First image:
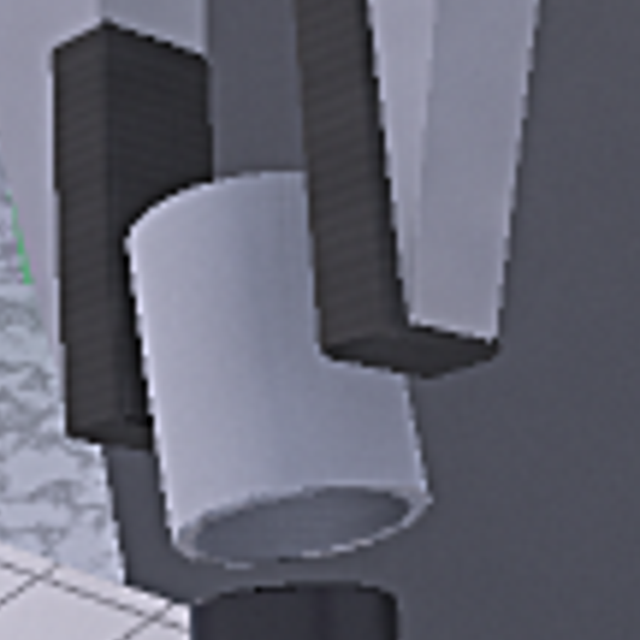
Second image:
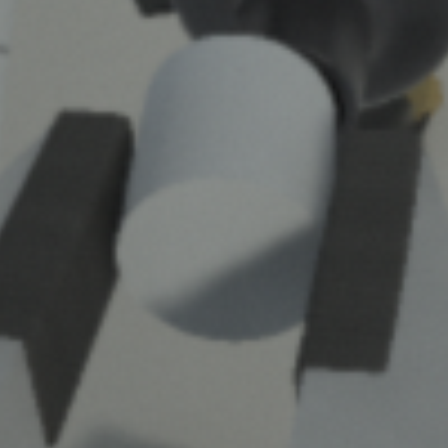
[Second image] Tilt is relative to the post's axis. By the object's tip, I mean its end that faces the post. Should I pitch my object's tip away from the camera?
No.
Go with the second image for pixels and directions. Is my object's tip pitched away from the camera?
Yes.
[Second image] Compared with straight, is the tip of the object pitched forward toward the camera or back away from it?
The tip is pitched back away from the camera.
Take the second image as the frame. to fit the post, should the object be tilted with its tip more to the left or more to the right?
right
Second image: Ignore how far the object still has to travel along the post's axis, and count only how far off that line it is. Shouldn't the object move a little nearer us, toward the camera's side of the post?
No
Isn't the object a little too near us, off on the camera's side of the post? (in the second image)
Yes
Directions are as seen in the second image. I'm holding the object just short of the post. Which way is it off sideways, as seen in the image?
Left.
